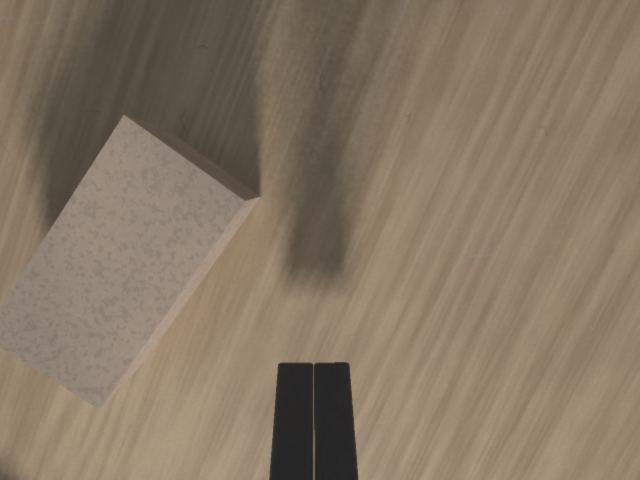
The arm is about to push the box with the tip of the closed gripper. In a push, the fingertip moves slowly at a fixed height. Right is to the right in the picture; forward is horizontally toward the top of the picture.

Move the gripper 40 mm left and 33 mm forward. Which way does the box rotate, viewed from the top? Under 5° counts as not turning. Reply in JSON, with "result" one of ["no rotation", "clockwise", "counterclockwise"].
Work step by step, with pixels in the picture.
The push goes from (313, 368) to (170, 256).
In the picture, it goes mostly left.
The center of mass is at (136, 258).
The push's line passes above the center of mass.
Pushing left, above the center of mass, turns it counterclockwise.
Answer: {"result": "counterclockwise"}

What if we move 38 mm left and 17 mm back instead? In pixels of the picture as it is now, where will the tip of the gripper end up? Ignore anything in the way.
(186, 425)
